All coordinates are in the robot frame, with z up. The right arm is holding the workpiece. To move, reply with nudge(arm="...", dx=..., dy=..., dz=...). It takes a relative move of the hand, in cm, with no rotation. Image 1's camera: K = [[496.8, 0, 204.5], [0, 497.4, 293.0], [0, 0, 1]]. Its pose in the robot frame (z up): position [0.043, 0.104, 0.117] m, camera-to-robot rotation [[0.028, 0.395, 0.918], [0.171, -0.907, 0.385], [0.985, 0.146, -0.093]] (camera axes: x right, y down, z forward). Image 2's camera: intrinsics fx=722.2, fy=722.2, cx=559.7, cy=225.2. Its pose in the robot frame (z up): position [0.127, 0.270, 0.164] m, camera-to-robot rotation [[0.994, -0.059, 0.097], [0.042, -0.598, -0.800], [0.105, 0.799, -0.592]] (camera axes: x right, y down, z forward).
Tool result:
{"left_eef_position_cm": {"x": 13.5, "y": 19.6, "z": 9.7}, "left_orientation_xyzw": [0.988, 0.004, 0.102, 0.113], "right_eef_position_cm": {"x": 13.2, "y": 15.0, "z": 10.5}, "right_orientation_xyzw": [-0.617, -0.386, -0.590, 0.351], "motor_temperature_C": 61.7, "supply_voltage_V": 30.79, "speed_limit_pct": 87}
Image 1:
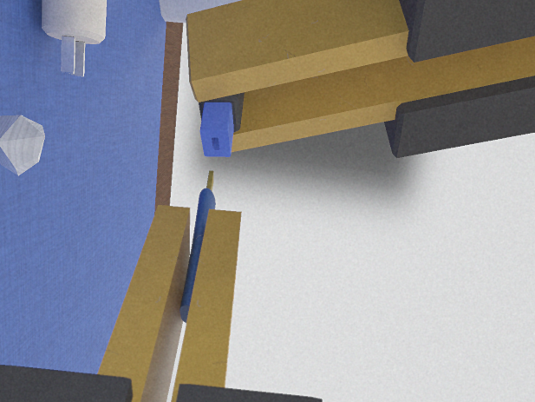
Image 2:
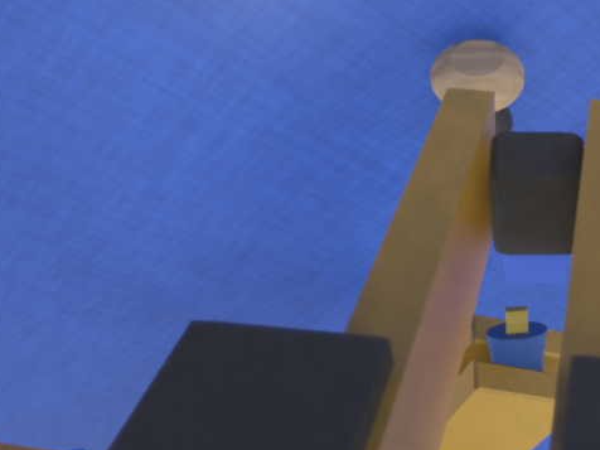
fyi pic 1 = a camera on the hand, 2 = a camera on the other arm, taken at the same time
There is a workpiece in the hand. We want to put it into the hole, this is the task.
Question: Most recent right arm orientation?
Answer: [-0.617, -0.386, -0.590, 0.351]
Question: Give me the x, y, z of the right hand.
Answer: {"x": 13.2, "y": 15.0, "z": 10.5}
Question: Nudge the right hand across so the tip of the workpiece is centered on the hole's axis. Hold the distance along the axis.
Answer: nudge(arm="right", dx=0.3, dy=0.0, dz=0.0)
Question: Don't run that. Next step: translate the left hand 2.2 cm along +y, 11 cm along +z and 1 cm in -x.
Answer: nudge(arm="left", dx=-1.0, dy=2.2, dz=11.0)
